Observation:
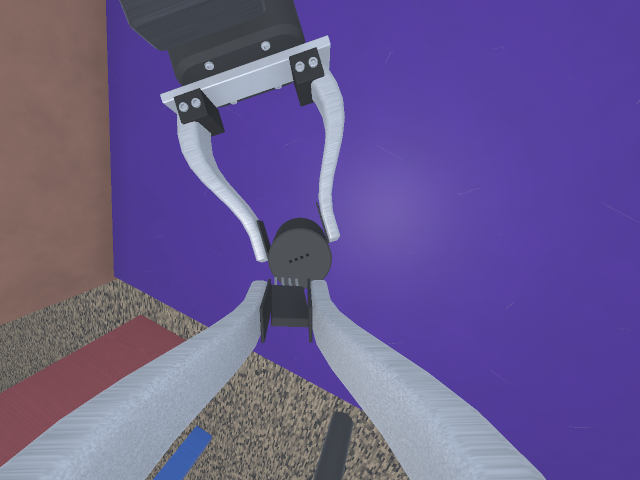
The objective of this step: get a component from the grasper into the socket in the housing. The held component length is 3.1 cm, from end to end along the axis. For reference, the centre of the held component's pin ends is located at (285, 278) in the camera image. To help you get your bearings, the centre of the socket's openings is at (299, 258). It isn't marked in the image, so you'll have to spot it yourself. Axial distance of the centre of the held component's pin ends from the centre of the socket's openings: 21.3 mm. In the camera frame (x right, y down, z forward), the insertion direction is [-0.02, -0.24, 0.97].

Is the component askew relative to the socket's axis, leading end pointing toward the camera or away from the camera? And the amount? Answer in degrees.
toward, 11.5°

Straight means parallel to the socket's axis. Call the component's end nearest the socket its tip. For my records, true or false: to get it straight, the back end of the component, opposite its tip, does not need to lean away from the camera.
True

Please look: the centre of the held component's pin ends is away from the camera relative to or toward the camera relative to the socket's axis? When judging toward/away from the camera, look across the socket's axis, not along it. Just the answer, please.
away

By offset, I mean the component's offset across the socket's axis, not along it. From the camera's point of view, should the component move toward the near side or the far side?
Toward the near side.

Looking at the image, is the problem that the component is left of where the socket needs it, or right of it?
It's left of it.

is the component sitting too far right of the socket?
no

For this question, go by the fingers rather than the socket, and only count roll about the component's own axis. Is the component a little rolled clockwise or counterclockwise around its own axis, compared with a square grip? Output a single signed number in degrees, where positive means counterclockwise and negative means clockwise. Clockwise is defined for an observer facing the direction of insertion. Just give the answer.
-9.8

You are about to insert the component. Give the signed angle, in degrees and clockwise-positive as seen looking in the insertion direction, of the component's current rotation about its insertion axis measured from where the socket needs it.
+30.3°

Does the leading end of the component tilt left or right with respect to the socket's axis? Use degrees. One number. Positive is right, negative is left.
-7.5

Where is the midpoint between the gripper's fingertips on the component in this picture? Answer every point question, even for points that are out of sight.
(289, 293)

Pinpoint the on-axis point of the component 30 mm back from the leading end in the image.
(290, 321)

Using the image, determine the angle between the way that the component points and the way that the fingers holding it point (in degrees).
13.7°

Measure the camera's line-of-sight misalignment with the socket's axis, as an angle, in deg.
18.6°

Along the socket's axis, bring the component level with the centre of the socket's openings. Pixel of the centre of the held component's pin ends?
(288, 264)
